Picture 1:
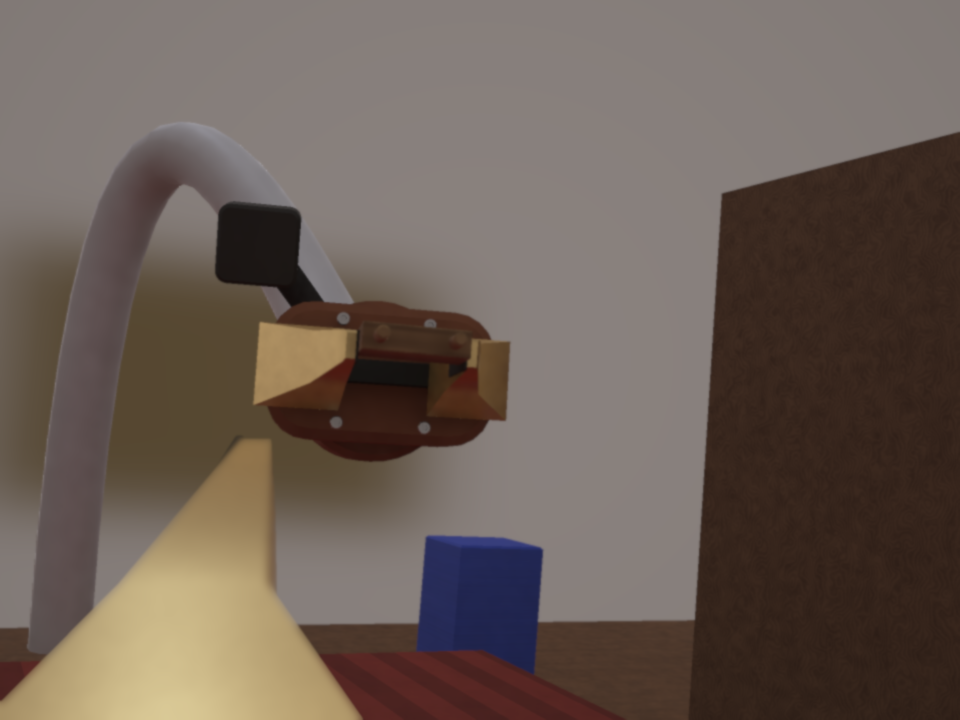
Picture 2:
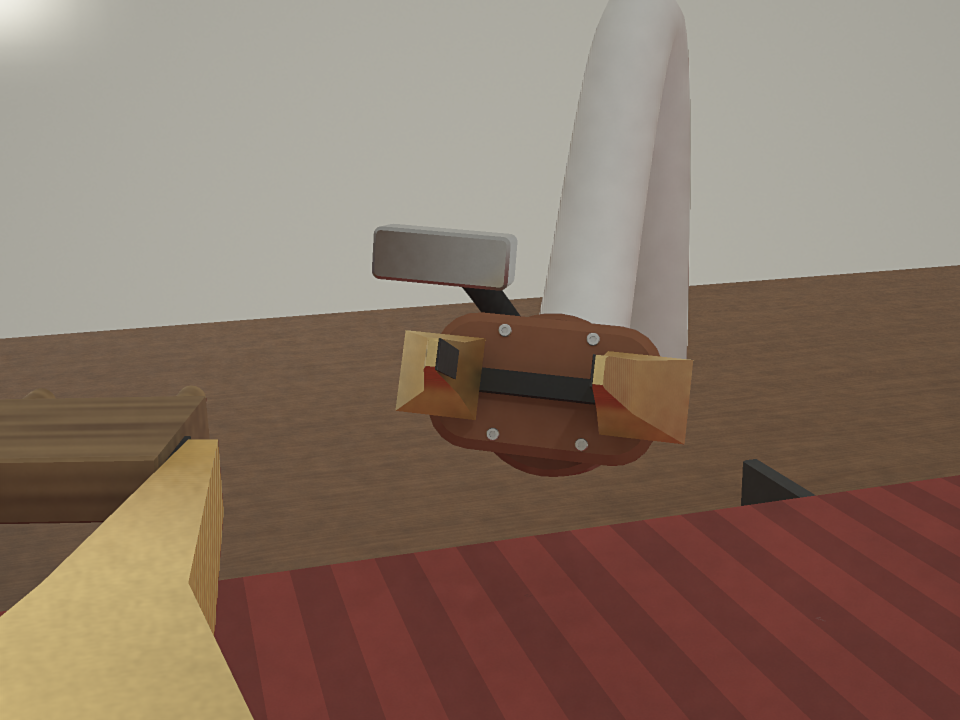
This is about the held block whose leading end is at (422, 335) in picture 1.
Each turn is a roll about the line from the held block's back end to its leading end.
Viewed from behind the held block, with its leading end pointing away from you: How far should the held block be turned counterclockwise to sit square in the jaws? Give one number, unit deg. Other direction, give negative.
-1
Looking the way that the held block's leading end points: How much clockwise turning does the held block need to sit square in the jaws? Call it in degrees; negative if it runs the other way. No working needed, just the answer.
1
